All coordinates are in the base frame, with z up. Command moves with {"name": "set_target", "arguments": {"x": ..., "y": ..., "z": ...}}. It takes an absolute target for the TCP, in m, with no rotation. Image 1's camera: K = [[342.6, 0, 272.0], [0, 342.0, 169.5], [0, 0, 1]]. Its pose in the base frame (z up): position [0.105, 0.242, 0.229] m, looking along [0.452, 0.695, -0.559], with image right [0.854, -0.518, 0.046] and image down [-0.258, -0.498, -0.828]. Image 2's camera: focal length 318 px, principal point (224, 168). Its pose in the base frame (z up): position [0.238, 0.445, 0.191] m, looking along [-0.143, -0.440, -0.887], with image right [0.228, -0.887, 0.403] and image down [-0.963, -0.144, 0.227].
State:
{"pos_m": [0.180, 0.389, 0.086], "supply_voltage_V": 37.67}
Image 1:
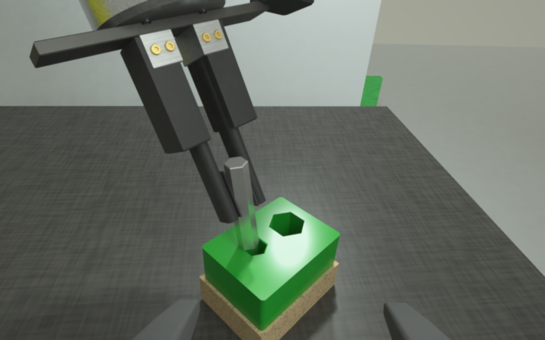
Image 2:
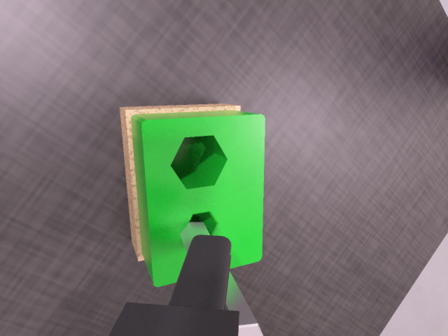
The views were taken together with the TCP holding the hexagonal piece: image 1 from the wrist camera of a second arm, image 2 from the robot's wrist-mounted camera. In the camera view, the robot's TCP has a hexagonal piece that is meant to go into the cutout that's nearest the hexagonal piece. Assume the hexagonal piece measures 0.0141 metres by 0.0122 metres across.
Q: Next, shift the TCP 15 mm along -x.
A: {"name": "set_target", "arguments": {"x": 0.165, "y": 0.389, "z": 0.086}}
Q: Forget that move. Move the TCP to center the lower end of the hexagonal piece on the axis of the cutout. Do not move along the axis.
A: {"name": "set_target", "arguments": {"x": 0.183, "y": 0.385, "z": 0.086}}
